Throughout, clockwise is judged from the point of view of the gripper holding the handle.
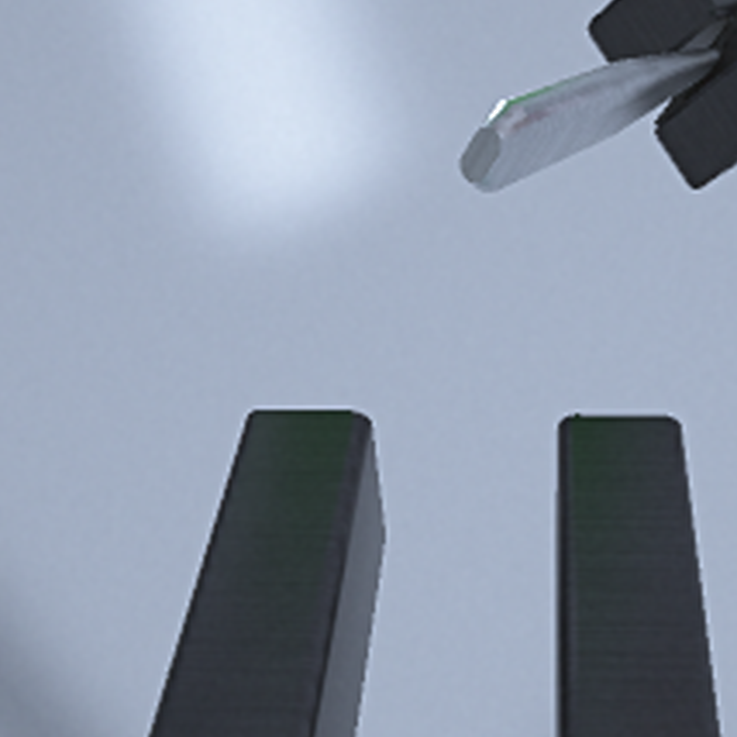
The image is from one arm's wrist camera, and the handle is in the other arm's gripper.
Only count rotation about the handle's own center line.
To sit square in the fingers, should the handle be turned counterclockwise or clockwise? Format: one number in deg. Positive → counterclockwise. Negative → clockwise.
14
